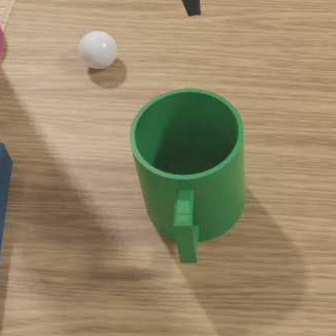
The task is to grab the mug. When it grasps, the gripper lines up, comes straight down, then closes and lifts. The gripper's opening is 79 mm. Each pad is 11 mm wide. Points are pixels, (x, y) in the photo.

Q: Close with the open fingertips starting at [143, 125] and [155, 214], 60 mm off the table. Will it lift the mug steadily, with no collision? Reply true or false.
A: false
